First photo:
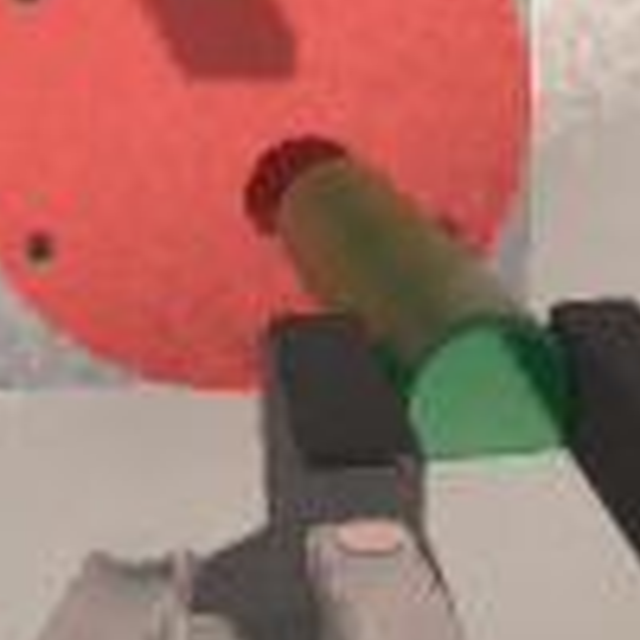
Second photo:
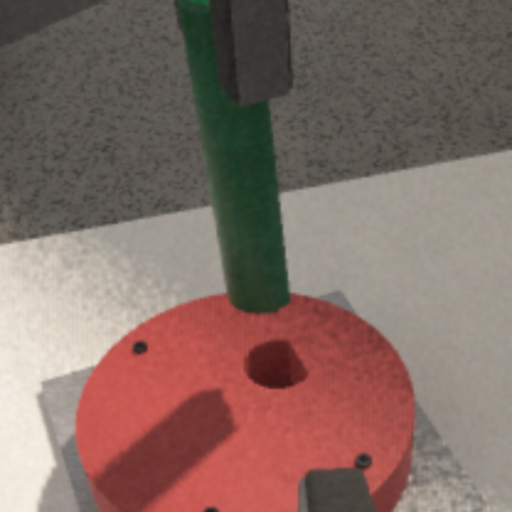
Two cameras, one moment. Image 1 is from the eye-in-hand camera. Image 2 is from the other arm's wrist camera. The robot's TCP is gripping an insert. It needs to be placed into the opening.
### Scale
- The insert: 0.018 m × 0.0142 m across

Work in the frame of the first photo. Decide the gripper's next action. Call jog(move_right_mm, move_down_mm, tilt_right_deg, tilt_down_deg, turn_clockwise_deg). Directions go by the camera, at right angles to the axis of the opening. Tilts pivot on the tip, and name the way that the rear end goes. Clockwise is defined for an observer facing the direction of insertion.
jog(-2.2, 2.1, -3, 1, 0)
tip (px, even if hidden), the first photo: (340, 219)
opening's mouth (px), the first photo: (307, 196)
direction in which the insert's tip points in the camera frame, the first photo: [-0.08, -0.21, 0.97]
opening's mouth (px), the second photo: (278, 363)
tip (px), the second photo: (262, 295)
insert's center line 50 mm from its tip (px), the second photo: (238, 117)
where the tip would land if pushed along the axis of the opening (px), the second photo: (268, 359)
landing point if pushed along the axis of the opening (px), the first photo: (322, 182)
